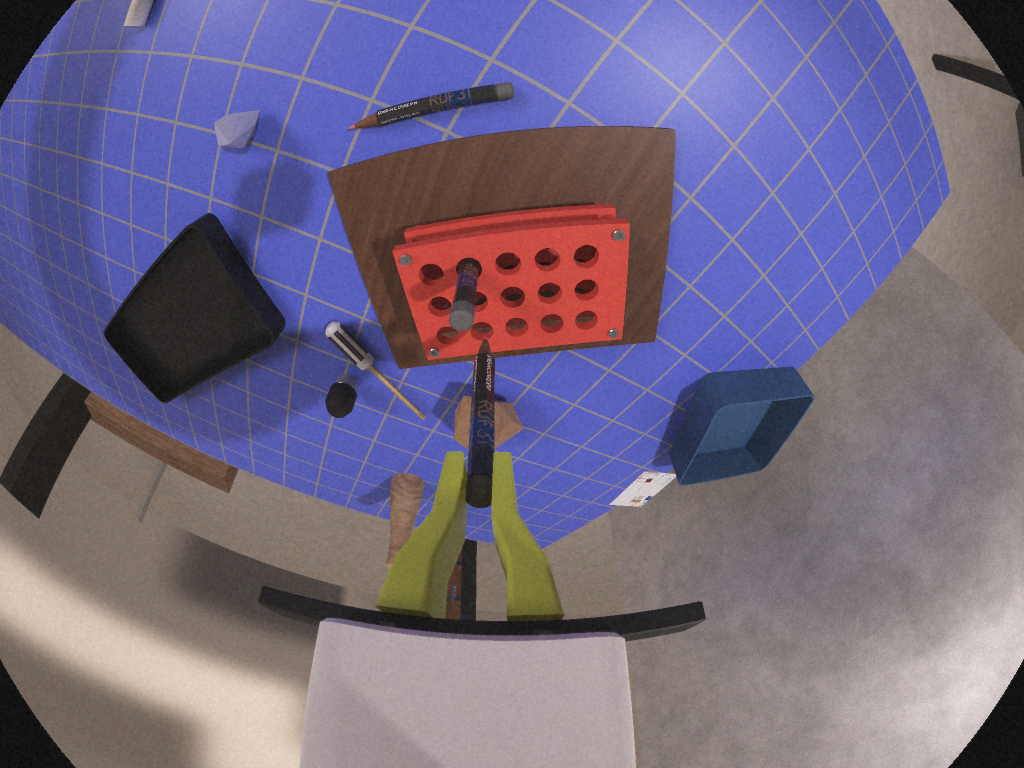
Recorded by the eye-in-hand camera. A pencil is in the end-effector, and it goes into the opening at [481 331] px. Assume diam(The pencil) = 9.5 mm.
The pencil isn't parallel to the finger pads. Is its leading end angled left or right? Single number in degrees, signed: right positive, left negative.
-2
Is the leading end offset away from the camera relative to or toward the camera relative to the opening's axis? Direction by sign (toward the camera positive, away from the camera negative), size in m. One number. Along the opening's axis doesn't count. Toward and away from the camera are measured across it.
0.0072
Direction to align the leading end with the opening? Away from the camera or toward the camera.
Away
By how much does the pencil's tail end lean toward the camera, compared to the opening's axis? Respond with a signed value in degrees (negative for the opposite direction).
0
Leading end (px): x=485, y=335
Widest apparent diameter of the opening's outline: 23 px
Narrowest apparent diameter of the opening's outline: 19 px
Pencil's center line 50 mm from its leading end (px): x=482, y=413
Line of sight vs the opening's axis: 36 degrees
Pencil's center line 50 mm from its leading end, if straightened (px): x=482, y=413
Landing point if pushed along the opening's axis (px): x=486, y=320
